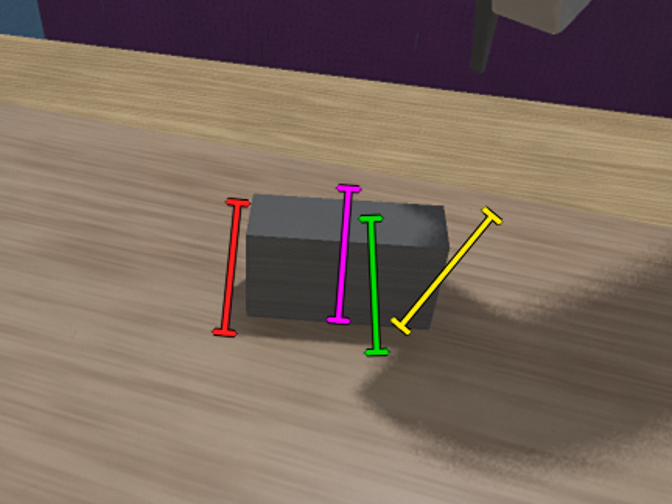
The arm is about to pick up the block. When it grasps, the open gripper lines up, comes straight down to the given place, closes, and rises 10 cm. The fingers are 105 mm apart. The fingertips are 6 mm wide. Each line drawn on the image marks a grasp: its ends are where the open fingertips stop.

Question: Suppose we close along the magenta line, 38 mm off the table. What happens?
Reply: It's held firmly, and lifts cleanly.
